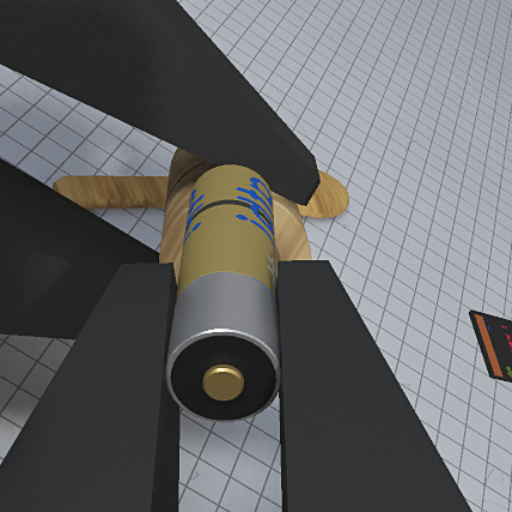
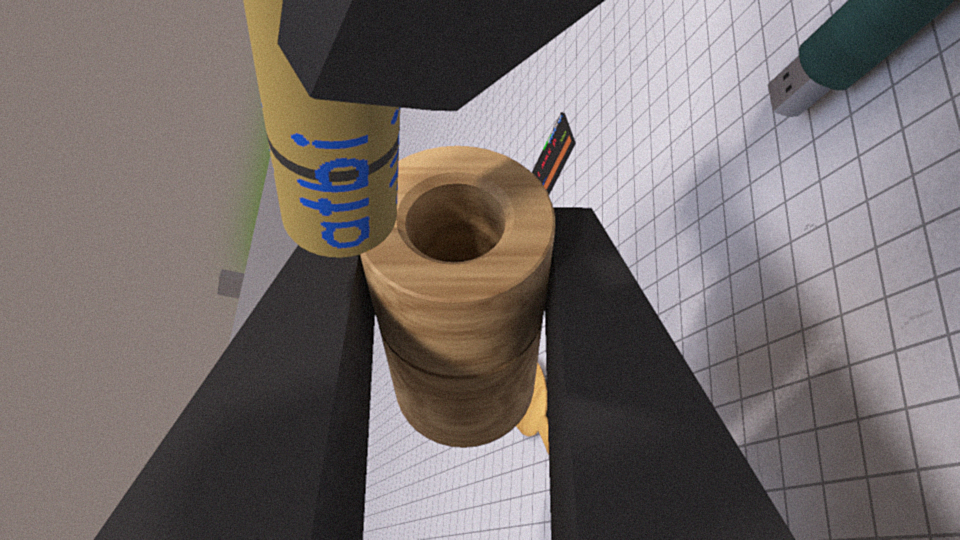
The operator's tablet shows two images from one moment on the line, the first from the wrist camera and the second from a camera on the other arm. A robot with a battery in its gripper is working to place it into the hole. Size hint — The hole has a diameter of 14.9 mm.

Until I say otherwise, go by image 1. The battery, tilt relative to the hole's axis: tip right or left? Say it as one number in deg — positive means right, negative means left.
+3.4

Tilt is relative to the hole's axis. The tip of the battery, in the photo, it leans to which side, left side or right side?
right

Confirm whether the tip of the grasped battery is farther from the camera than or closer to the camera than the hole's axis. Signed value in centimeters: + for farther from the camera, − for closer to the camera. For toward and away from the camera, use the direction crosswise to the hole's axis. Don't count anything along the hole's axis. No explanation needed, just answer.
-1.65

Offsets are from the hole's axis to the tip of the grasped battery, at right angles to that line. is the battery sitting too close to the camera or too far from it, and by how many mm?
too close to the camera, 16.5 mm

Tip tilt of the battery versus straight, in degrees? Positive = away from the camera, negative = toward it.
-6.2°

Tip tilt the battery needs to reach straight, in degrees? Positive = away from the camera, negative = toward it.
+6.2°

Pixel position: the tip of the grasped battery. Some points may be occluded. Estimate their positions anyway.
[231, 202]

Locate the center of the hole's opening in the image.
[235, 265]

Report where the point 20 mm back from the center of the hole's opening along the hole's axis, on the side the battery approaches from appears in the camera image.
[240, 311]

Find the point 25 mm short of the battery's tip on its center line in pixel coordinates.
[228, 276]

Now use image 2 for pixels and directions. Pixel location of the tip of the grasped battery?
[340, 213]

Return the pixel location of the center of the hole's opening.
[455, 216]

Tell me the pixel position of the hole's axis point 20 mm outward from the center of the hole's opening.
[449, 115]

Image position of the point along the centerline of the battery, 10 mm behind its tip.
[336, 158]

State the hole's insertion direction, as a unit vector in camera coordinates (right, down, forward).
[0.00, 0.57, 0.82]

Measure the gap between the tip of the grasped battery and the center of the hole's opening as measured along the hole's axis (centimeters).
1.16

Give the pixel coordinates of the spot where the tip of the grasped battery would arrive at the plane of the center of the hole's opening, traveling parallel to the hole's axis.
[354, 265]

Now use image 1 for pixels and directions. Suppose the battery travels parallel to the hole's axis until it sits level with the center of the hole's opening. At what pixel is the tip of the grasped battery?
[229, 182]
